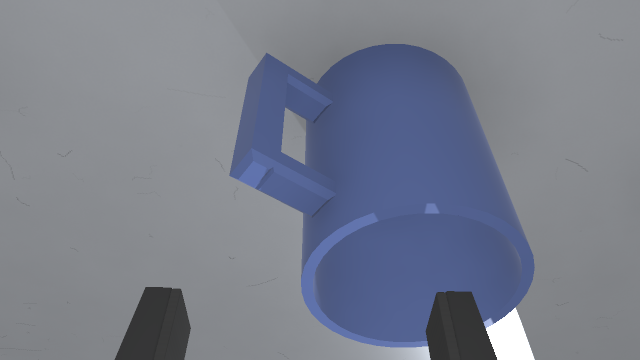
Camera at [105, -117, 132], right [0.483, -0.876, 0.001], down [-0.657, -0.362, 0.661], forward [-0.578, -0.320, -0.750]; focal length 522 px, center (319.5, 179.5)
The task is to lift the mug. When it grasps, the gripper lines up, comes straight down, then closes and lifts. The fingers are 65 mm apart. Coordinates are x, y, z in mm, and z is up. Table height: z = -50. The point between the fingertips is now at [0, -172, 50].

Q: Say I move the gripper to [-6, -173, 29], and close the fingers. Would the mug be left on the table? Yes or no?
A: No

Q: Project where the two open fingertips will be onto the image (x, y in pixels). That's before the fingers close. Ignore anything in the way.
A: [197, 261] and [411, 264]

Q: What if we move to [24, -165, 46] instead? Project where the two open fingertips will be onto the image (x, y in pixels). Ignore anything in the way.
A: [196, 233] and [463, 237]

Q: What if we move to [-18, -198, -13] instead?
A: [265, 214] and [430, 216]

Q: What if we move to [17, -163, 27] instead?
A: [193, 195] and [428, 199]

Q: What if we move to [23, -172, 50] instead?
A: [217, 260] and [486, 264]
